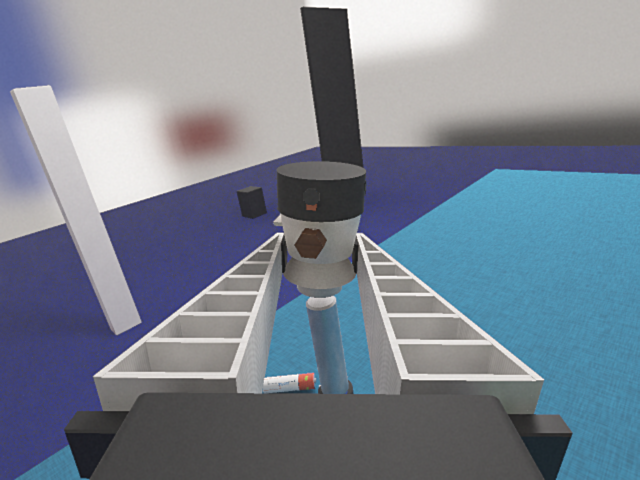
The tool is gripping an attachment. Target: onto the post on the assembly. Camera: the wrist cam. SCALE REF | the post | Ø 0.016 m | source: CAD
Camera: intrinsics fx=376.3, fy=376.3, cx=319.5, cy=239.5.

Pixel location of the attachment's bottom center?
(319, 286)
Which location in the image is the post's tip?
(320, 300)
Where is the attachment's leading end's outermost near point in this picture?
(321, 298)
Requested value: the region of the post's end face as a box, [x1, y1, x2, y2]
[307, 293, 333, 307]
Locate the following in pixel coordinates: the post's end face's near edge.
(321, 307)
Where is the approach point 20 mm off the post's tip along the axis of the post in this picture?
(314, 265)
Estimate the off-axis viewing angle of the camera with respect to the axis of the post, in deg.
59°
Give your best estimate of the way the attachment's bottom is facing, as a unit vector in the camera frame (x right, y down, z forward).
[-0.01, 0.93, 0.38]
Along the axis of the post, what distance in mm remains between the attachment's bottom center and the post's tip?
9 mm
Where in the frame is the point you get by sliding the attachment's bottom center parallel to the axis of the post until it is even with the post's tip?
(321, 301)
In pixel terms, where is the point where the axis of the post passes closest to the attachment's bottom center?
(318, 285)
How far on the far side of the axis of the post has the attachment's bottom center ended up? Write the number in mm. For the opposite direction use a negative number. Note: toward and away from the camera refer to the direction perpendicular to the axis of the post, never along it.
-2
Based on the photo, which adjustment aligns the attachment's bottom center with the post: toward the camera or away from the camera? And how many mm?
away, 2 mm
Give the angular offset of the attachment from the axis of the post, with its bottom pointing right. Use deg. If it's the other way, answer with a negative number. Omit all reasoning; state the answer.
-9
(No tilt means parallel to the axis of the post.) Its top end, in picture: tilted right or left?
right
